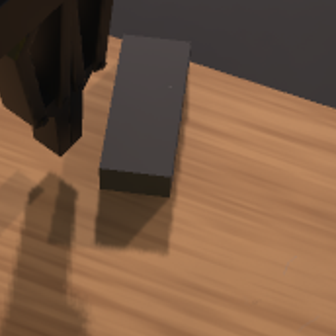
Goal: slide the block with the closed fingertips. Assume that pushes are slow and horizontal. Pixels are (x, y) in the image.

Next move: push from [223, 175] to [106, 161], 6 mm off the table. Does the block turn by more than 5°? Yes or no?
Yes
